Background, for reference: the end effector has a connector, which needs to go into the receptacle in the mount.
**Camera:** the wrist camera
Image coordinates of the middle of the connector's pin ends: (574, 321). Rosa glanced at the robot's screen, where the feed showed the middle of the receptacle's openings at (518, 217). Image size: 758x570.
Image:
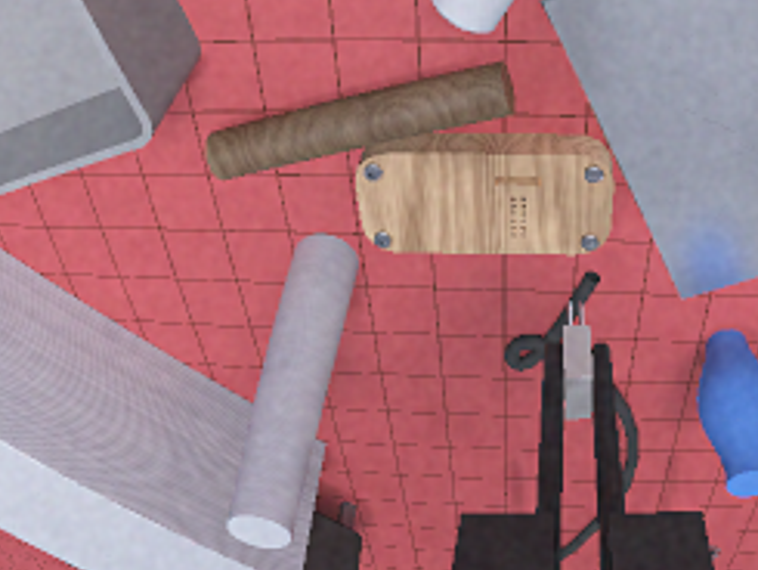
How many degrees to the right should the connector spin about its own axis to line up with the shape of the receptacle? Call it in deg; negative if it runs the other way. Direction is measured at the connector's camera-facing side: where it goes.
+2
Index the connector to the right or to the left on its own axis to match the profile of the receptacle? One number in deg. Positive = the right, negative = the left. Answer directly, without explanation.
+2
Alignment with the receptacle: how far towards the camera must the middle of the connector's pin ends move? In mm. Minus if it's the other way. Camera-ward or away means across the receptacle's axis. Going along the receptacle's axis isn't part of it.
-1.5
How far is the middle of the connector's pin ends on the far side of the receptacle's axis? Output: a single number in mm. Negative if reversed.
-1.5
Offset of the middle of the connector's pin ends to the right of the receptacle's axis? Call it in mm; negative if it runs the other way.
+14.3
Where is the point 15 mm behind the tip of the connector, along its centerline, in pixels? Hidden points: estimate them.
(577, 373)
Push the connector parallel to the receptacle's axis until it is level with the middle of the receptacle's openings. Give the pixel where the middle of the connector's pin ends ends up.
(572, 214)
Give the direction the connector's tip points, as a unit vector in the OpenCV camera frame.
[-0.03, -0.73, 0.68]
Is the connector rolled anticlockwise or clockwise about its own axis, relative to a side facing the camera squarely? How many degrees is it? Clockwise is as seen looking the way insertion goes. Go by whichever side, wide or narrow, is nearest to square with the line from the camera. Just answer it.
2° clockwise
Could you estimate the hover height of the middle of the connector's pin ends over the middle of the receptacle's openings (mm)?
38.7
